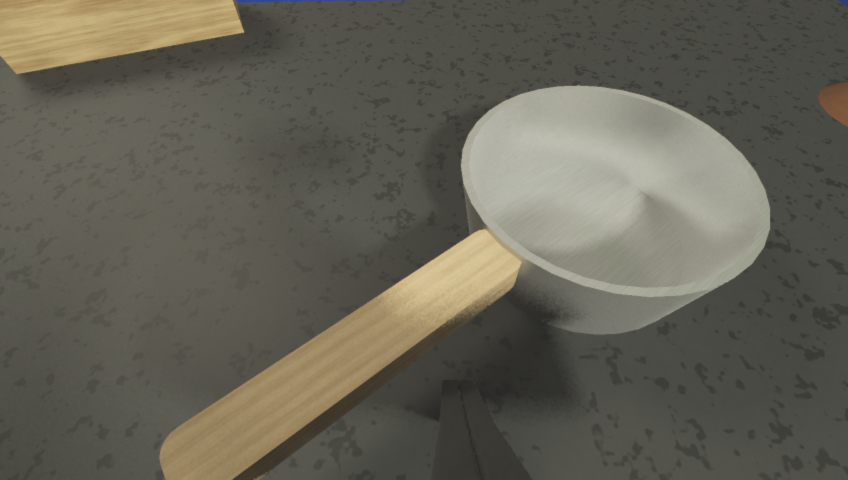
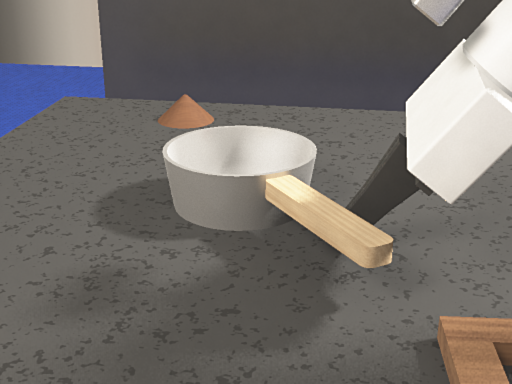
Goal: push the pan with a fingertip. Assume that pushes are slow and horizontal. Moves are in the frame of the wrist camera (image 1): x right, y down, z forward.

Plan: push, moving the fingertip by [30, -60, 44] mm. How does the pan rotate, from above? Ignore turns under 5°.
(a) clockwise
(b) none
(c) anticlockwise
a

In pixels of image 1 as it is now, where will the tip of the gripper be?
[510, 244]

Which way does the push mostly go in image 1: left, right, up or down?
up

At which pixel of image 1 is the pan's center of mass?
[571, 223]

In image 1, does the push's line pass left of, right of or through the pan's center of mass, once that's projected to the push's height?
Left of it

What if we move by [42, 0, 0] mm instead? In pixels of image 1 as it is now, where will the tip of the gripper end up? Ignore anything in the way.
[567, 401]

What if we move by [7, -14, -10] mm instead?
[480, 373]

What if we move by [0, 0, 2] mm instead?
[457, 399]
